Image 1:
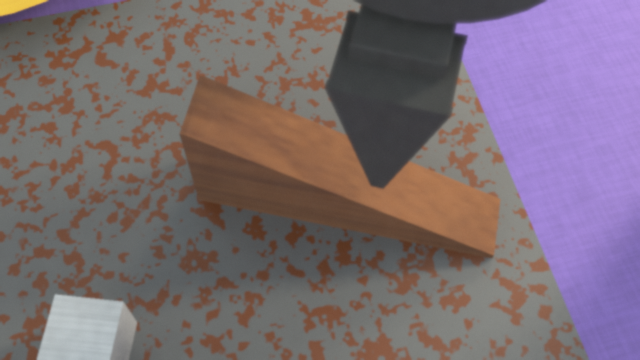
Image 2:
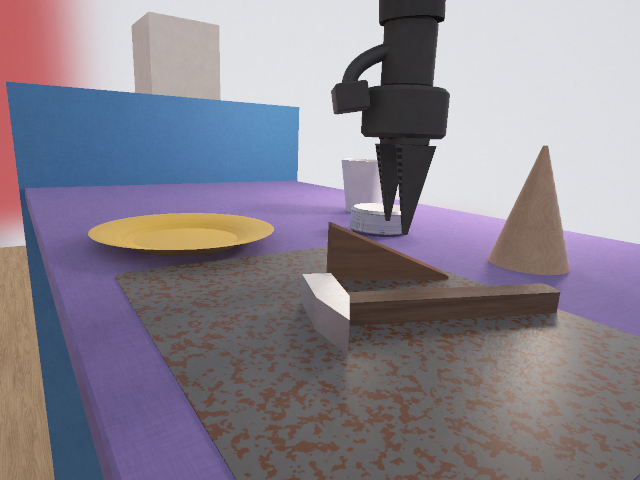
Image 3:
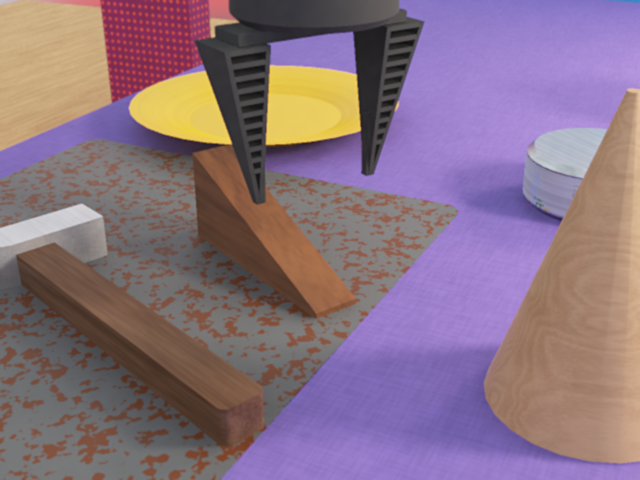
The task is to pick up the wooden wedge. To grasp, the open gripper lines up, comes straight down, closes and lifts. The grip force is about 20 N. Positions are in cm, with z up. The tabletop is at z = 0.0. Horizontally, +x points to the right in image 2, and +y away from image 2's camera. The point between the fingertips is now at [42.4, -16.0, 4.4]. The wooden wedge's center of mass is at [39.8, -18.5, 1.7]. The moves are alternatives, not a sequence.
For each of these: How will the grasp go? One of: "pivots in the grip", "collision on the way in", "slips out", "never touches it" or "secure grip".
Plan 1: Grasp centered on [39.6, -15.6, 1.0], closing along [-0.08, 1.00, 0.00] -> collision on the way in
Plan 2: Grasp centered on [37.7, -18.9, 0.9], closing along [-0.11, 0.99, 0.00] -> secure grip
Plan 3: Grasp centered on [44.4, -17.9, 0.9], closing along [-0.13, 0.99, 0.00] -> secure grip
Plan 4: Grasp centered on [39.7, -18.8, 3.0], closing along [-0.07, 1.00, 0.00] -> secure grip
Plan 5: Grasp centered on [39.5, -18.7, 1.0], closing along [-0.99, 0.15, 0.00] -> collision on the way in
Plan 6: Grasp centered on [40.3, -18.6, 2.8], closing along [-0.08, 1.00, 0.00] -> secure grip
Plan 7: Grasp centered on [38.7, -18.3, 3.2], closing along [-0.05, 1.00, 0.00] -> secure grip
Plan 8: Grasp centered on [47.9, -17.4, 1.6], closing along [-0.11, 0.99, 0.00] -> never touches it
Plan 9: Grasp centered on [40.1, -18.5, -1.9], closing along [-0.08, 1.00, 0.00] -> collision on the way in
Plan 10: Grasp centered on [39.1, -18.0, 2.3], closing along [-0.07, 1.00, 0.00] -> secure grip
